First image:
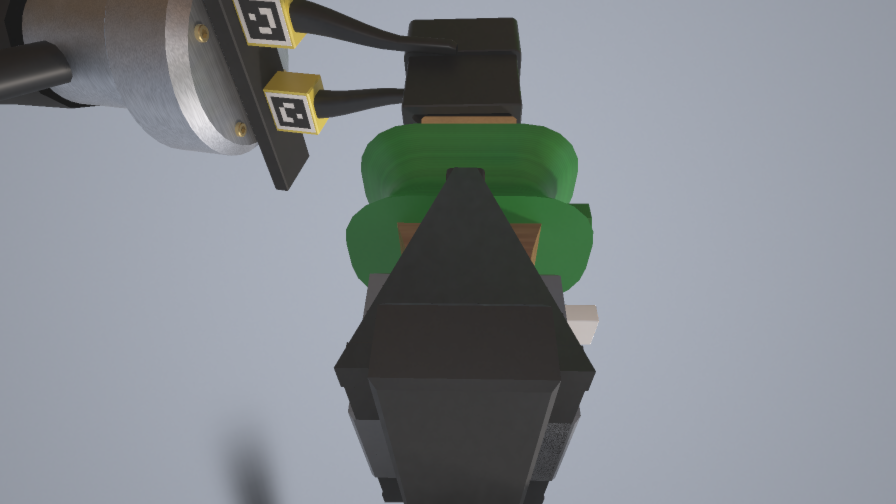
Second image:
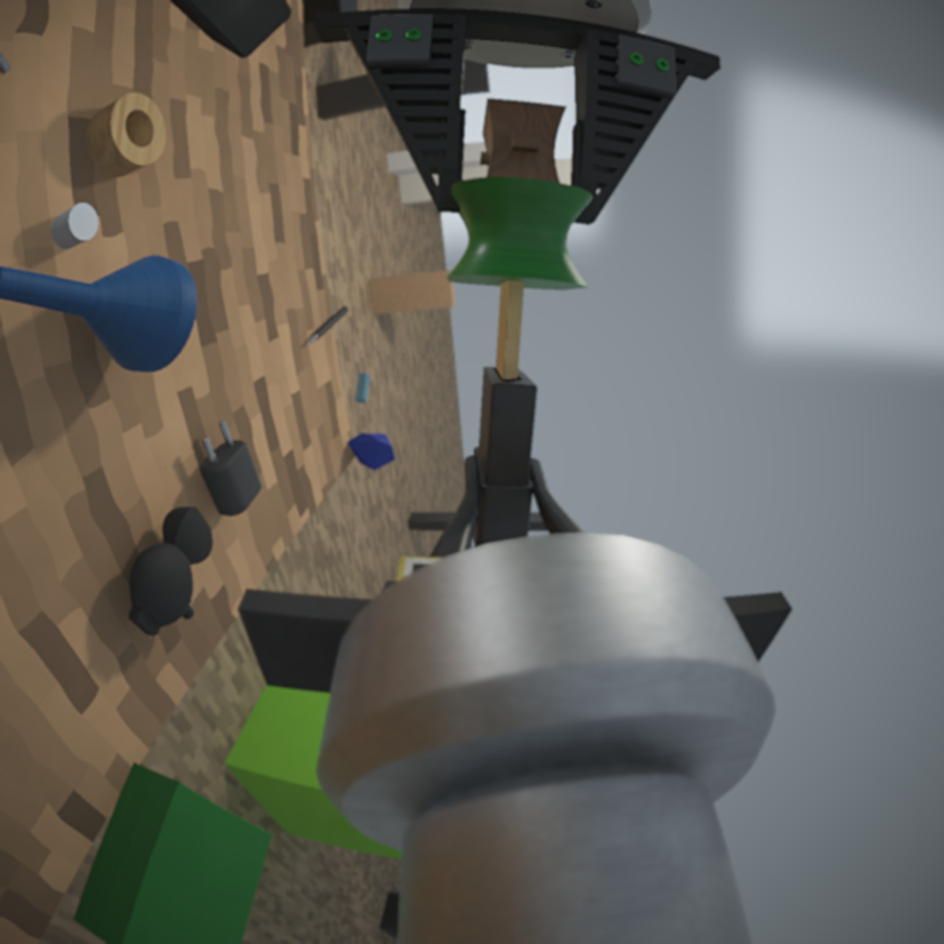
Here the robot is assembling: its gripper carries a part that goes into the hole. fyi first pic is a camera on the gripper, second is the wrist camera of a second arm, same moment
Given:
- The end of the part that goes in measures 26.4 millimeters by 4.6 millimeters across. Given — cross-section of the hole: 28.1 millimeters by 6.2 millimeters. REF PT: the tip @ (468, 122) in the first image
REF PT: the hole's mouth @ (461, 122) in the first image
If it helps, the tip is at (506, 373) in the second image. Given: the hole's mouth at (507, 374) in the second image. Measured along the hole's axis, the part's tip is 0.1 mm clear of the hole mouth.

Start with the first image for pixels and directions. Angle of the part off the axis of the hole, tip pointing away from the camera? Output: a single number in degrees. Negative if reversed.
0
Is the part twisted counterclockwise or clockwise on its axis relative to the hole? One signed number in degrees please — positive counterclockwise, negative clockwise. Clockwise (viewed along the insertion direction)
-1
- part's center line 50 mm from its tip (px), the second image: (516, 201)
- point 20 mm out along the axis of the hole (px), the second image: (512, 304)
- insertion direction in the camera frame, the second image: [-0.05, 0.94, 0.32]
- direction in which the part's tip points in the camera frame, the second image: [-0.05, 0.94, 0.32]
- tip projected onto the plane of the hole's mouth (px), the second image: (506, 373)
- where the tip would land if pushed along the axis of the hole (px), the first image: (468, 122)
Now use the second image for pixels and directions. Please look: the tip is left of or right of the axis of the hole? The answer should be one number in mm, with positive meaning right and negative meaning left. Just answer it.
0
